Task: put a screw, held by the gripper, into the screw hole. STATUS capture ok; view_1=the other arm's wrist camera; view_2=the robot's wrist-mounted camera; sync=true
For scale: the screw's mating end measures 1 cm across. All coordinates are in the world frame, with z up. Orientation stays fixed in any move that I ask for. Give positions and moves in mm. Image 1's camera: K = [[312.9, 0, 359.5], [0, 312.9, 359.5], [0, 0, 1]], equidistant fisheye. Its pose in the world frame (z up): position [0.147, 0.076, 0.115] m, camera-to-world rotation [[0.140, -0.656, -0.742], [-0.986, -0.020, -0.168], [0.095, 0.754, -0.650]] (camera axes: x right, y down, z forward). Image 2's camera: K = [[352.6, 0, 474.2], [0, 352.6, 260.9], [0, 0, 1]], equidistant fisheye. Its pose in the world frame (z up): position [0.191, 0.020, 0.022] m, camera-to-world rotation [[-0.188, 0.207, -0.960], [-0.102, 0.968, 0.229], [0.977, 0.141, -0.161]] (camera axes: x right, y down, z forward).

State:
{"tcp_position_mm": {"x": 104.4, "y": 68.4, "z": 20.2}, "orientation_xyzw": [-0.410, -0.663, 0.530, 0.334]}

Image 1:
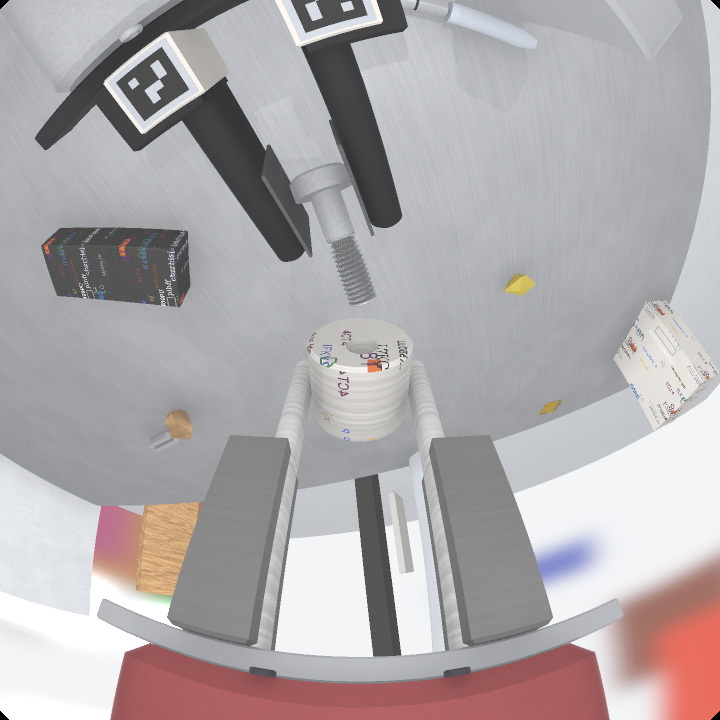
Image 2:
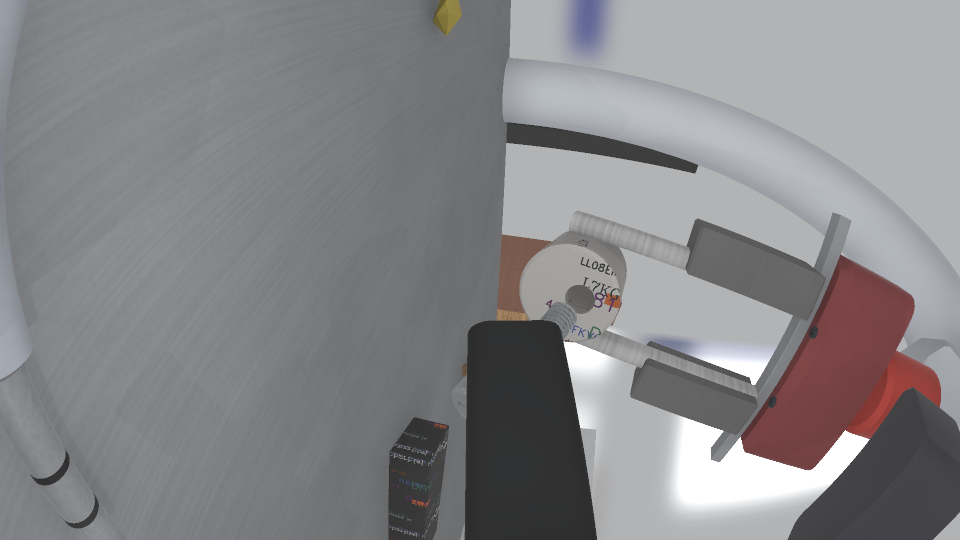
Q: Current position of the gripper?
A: {"x": 104.4, "y": 68.4, "z": 20.2}

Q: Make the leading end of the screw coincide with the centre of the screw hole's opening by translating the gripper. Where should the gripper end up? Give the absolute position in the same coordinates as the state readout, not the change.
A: {"x": 89.9, "y": 67.4, "z": 26.6}
